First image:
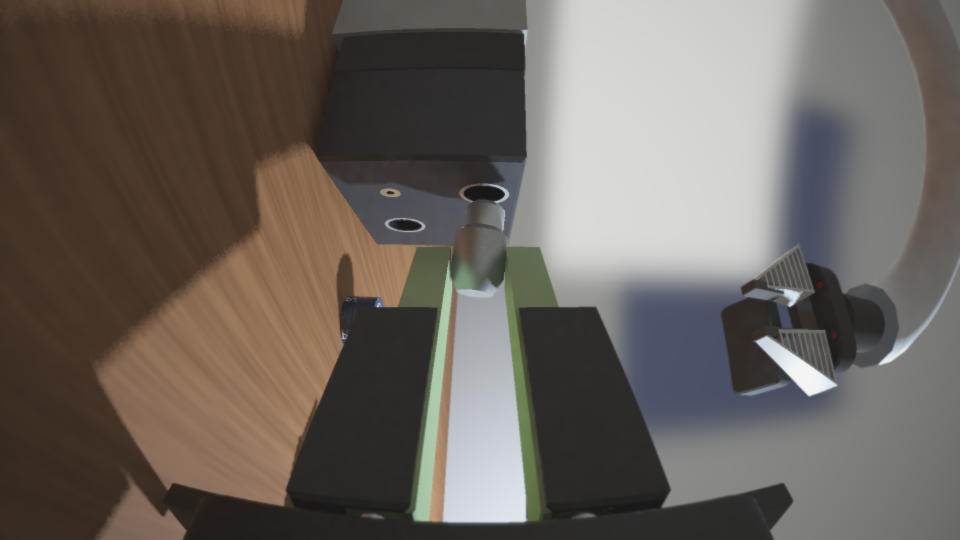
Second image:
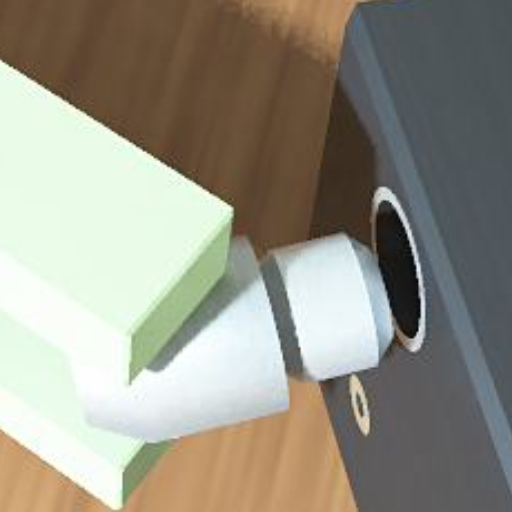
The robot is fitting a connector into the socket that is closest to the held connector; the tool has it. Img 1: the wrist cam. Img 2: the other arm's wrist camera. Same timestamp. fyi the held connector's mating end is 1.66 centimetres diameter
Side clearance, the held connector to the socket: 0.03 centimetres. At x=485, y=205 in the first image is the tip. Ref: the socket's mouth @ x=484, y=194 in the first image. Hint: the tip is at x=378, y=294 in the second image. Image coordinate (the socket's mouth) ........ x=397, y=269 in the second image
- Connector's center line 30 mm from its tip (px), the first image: x=476, y=274
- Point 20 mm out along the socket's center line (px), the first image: x=482, y=240
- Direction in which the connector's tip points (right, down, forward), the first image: [0.12, -0.96, 0.24]
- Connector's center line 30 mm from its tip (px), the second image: x=136, y=353
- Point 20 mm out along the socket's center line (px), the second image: x=238, y=300
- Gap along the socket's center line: 3.5 mm
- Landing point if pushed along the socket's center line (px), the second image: x=406, y=289
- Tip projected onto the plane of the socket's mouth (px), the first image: x=486, y=197
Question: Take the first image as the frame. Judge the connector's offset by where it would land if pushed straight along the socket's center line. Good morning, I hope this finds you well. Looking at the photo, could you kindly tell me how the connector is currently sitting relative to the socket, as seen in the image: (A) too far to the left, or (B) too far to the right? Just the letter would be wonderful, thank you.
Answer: B
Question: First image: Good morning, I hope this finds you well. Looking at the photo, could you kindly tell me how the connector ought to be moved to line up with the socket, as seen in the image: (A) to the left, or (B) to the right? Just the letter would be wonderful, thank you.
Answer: A
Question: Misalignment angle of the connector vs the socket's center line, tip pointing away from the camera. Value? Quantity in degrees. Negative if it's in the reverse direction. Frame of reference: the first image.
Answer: 0
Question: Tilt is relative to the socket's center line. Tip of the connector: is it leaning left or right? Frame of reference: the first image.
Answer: Right.
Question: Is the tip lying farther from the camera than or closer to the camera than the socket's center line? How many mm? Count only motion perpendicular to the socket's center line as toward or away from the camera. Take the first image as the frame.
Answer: Farther, 3.4 mm
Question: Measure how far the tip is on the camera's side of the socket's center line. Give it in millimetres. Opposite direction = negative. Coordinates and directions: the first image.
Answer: -3.4
